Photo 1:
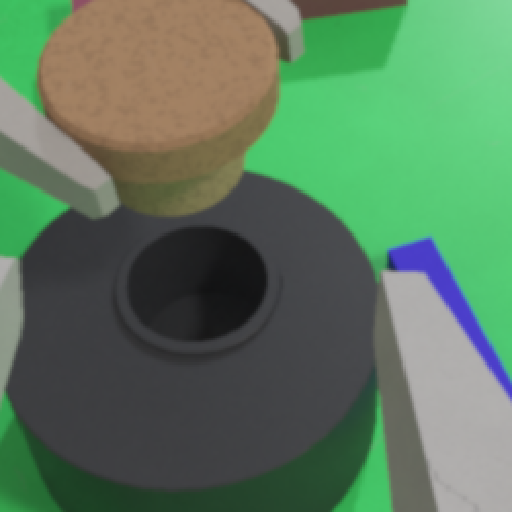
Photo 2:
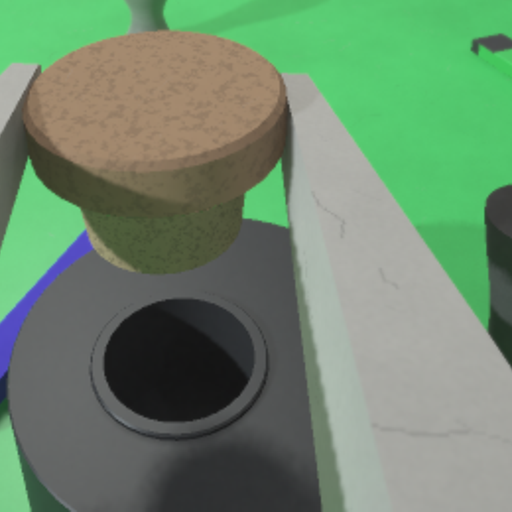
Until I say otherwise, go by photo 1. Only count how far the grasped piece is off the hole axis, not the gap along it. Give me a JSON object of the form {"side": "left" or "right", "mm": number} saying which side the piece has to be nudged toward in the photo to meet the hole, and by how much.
{"side": "right", "mm": 0.9}

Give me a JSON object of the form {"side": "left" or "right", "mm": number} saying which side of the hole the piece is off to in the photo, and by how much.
{"side": "left", "mm": 0.9}

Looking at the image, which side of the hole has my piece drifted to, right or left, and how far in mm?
Left, 0.9 mm

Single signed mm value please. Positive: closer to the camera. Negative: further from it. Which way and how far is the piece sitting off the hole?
-2.2
